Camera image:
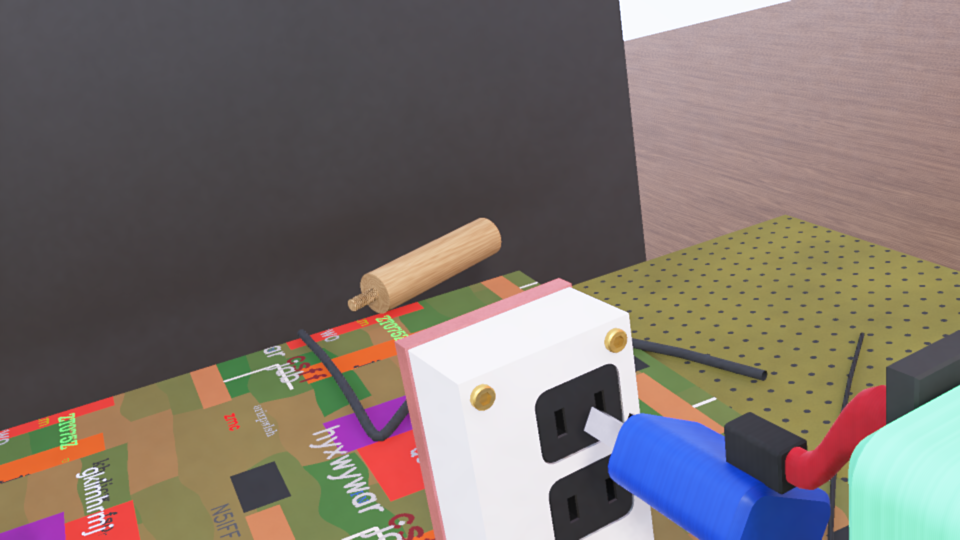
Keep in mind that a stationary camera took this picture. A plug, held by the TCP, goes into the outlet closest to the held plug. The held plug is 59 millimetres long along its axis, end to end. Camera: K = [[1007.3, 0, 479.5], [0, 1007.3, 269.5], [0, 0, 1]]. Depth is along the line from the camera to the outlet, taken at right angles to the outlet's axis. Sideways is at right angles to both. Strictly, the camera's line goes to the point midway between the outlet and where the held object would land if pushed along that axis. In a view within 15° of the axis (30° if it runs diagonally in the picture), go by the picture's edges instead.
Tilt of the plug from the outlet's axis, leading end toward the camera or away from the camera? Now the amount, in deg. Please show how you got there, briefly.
If it were straight, the plug would be seen about 44° from end-on
It's seen about 45° from end-on
Its rear end leans 45 - 44 = 1° away from the camera, so its leading end points toward the camera
Final answer: 1 deg toward

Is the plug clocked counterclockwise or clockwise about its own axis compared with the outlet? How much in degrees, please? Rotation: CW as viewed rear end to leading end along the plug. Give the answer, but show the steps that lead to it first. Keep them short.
Across its leading end, its midline runs from (604, 432) to (612, 409)
Matched to the outlet, that would run from (609, 431) to (607, 410)
So it's rolled about 30° clockwise
Final answer: 30 deg clockwise

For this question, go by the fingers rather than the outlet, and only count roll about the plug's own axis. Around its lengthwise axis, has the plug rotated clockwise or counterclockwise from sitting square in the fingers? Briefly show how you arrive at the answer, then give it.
Across its leading end, its midline runs from (604, 432) to (612, 409)
Square in the fingers, that would run from (609, 431) to (607, 410)
So it's rolled about 30° clockwise
Final answer: Clockwise

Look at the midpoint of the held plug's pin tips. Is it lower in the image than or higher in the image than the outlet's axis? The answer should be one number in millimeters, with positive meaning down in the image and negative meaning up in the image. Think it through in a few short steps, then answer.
Leading end at (608, 421), outlet at (580, 413)
Gap along the axis ≈ 10.2 mm
Pushed straight in, it lands at (584, 406)
Its miss has a component of 7.8 px up in the image
Scale that way ≈ 3.86 px/mm
Offset = 7.8 / 3.86 = 2.0 mm
Final answer: -2.0

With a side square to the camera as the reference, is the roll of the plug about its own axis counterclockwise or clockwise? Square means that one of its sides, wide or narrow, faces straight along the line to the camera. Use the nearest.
Counterclockwise

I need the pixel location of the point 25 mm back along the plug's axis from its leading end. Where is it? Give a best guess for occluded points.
(674, 461)

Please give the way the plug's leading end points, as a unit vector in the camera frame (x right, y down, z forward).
[-0.51, -0.25, 0.83]
